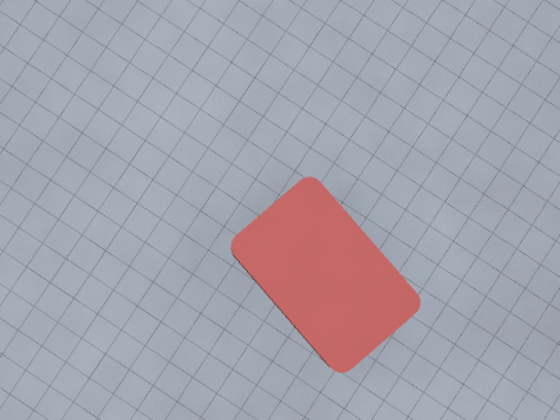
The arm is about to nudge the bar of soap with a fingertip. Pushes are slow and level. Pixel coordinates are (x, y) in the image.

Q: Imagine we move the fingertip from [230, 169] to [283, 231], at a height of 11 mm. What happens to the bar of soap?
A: It slides along with almost no turn.
